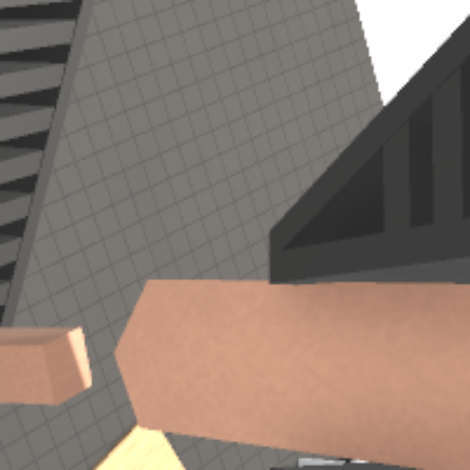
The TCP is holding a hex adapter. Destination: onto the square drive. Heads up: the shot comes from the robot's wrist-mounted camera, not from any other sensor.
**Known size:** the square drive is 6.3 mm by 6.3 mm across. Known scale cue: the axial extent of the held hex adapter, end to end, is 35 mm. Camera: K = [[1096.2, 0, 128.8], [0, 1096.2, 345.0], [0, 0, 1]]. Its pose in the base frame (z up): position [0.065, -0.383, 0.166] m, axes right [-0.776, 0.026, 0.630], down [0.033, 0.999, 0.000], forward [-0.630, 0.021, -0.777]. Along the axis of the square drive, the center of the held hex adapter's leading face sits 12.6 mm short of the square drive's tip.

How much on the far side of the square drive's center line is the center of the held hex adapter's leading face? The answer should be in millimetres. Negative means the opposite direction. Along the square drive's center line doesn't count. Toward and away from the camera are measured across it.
-0.6
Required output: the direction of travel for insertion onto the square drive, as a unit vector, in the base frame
[0.26, -0.01, -0.96]
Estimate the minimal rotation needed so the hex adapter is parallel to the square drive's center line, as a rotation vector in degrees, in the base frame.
[2, -8, 1]
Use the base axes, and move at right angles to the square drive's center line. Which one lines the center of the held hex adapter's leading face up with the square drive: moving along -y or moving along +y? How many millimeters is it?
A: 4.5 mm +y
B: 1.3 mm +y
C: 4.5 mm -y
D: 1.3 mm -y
B
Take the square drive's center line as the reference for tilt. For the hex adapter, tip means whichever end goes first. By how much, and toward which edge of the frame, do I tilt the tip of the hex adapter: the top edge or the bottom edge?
2.9° toward the bottom edge
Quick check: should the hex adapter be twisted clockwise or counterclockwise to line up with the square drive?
counterclockwise
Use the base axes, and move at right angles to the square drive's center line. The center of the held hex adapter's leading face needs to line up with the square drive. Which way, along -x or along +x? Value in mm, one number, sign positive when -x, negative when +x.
0.5
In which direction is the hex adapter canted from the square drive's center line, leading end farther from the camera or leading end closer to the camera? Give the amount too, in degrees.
8.2° farther
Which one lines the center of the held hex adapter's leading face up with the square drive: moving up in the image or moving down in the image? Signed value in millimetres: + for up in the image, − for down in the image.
-1.3
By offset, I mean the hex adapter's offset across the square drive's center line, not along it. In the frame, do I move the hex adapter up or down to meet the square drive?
down
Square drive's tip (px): (68, 365)
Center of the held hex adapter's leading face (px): (170, 354)
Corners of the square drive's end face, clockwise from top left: (42, 345), (81, 326), (92, 385), (55, 406)
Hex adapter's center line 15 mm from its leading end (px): (303, 364)
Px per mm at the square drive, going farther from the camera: 6.3
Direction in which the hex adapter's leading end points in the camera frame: [-0.72, -0.05, 0.69]
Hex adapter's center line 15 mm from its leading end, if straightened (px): (317, 356)
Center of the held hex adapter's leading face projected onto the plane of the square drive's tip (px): (65, 353)
